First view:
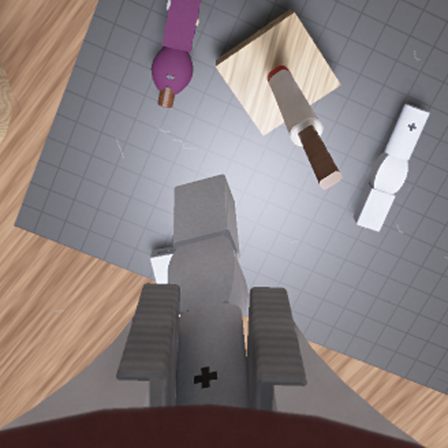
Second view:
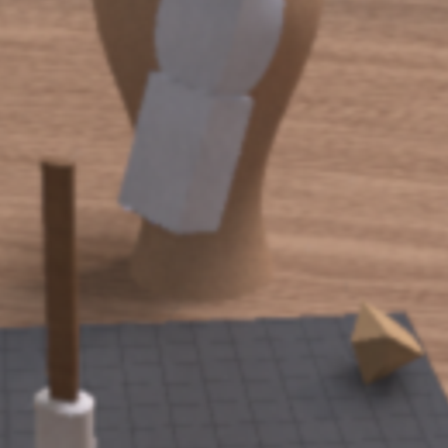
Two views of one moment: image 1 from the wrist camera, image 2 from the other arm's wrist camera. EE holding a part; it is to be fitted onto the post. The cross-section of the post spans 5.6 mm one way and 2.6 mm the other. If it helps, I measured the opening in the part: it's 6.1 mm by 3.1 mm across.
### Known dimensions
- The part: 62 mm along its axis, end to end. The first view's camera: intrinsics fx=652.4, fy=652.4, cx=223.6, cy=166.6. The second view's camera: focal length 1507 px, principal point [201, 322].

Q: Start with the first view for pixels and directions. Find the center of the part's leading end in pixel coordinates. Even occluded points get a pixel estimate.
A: [204, 194]
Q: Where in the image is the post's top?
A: [330, 180]
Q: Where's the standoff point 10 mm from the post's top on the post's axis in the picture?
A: [338, 195]
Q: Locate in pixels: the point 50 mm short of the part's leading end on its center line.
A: [211, 373]
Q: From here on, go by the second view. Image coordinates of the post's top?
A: [57, 160]
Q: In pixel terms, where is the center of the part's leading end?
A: [166, 218]
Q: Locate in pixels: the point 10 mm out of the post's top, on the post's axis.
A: [55, 100]
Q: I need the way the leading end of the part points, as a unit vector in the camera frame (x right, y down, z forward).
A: [-0.26, 0.92, 0.30]
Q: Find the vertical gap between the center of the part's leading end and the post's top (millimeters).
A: 1.7 mm
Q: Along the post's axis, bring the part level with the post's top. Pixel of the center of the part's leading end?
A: [166, 229]
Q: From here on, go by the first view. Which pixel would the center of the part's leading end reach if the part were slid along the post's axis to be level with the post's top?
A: [204, 192]
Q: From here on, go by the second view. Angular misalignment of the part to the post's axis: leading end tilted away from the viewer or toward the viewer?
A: toward
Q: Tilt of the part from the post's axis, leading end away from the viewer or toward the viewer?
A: toward
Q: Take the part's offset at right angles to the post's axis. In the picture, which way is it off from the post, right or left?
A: right
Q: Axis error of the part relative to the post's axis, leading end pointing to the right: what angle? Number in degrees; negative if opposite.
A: -14
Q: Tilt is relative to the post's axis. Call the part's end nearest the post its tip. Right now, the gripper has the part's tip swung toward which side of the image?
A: Left
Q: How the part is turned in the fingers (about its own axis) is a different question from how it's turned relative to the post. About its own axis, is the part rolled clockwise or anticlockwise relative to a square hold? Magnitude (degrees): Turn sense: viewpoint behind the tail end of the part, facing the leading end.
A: anticlockwise, 18°
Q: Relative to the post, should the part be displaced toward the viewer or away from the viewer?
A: Away from the viewer
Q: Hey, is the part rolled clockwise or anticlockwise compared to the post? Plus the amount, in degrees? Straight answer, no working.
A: clockwise, 17°
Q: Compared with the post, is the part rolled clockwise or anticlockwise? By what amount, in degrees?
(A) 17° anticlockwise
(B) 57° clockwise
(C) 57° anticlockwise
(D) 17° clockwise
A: D
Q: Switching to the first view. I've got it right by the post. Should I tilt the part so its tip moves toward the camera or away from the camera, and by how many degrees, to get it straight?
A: Tip away from the camera, 18°
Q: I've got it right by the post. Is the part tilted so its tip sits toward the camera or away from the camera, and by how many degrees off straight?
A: Tip toward the camera, 18°
